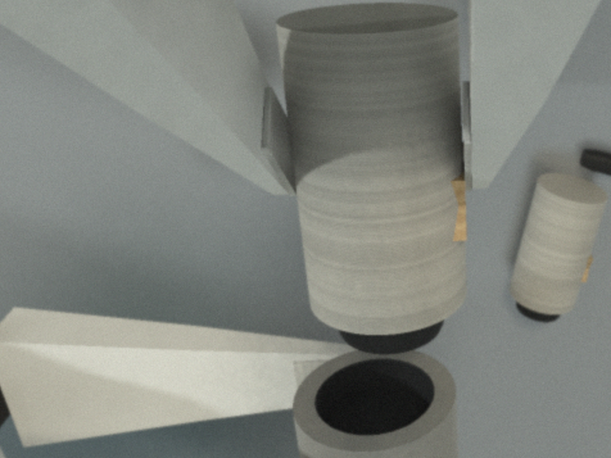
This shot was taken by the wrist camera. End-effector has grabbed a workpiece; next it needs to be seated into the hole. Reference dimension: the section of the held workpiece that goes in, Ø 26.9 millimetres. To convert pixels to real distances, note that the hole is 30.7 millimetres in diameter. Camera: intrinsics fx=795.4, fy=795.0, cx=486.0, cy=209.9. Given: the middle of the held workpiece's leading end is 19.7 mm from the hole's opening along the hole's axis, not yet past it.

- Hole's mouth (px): [375, 394]
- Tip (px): [391, 326]
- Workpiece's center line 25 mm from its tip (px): [385, 238]
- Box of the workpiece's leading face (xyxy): [341, 301, 441, 354]
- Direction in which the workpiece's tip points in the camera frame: [0.02, 0.92, 0.39]
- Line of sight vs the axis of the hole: 52°
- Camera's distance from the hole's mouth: 21.8 cm
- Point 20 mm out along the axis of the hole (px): [369, 331]
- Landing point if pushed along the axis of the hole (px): [396, 388]
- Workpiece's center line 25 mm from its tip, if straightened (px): [384, 240]

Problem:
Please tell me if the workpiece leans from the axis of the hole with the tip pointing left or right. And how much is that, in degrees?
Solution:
0°

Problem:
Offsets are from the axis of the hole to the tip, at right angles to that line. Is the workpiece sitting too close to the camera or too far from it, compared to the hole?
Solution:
Too far

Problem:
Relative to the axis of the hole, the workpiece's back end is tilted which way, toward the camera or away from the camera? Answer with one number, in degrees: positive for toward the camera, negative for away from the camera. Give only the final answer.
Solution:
-3
